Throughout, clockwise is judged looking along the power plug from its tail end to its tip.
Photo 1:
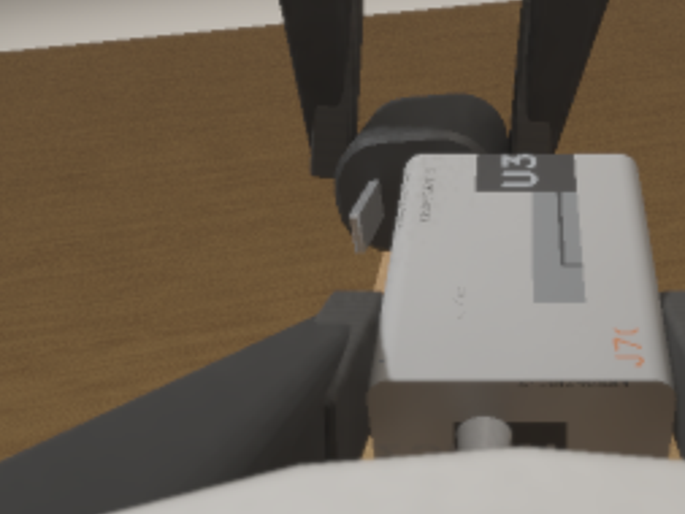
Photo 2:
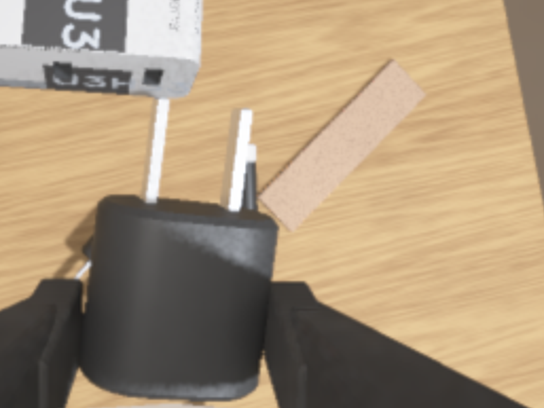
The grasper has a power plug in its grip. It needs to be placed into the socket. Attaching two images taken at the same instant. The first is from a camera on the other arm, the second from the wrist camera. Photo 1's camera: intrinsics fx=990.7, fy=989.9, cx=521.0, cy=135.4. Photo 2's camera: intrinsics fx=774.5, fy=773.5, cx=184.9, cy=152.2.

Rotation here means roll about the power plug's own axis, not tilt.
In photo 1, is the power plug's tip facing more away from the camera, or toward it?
Toward
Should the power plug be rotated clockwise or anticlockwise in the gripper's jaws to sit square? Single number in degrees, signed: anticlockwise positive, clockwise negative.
11
